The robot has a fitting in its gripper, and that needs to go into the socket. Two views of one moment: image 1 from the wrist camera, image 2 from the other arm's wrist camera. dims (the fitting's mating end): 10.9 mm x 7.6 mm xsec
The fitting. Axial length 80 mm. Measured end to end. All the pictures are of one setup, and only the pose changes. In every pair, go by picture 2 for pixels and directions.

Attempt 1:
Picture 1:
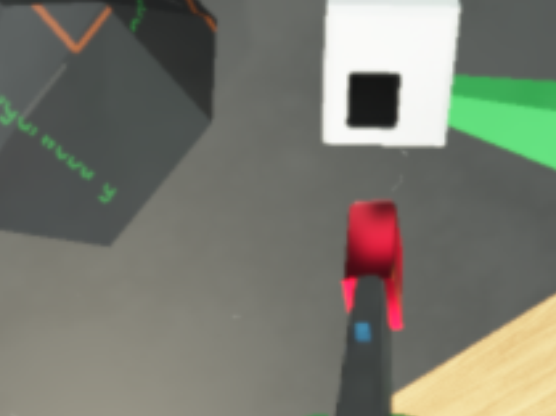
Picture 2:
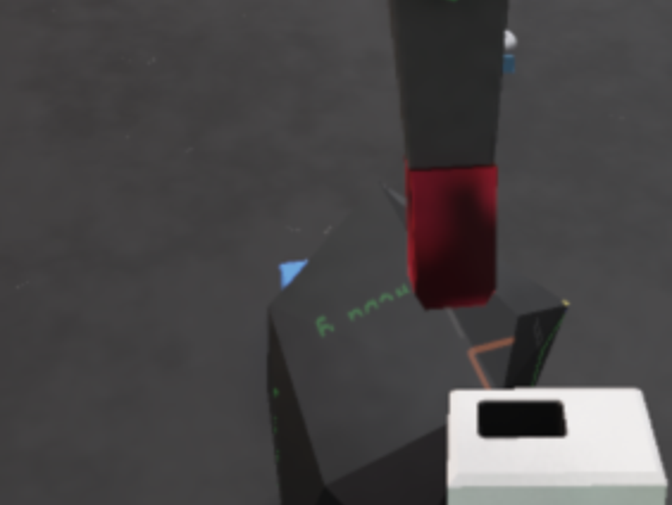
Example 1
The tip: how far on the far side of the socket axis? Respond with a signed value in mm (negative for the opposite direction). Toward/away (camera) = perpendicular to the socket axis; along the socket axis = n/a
-1
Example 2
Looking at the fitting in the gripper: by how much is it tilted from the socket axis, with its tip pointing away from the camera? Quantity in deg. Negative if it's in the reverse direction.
-4
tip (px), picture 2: [452, 298]
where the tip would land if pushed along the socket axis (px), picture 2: [454, 420]
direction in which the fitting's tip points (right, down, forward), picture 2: [0.00, 0.92, 0.40]

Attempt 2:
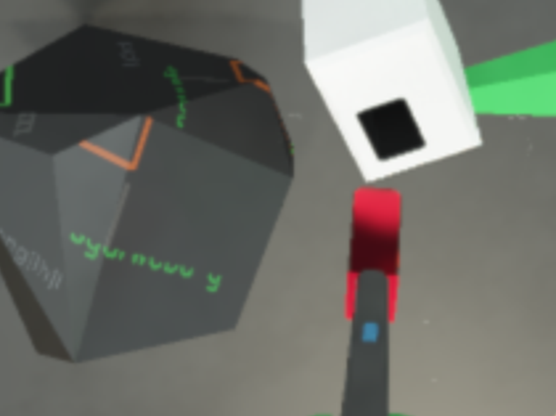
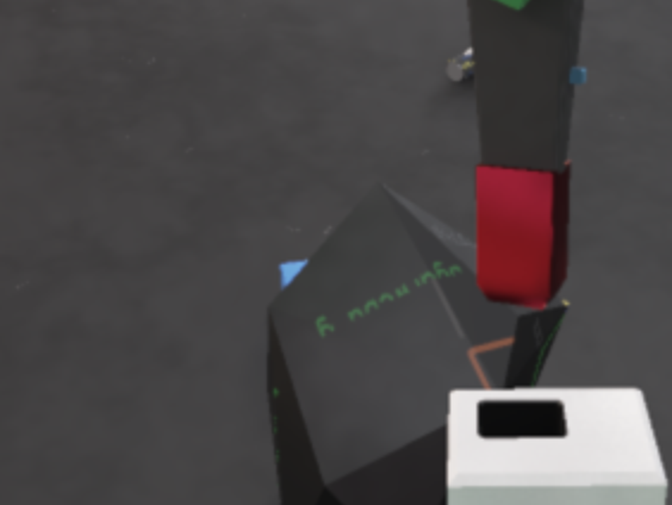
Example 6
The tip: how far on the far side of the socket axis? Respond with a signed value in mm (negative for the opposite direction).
4
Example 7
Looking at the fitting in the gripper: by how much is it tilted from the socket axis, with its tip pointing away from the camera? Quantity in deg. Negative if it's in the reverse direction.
-7
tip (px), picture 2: [522, 298]
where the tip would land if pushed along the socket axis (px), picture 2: [519, 401]
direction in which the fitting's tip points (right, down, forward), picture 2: [0.00, 0.94, 0.34]
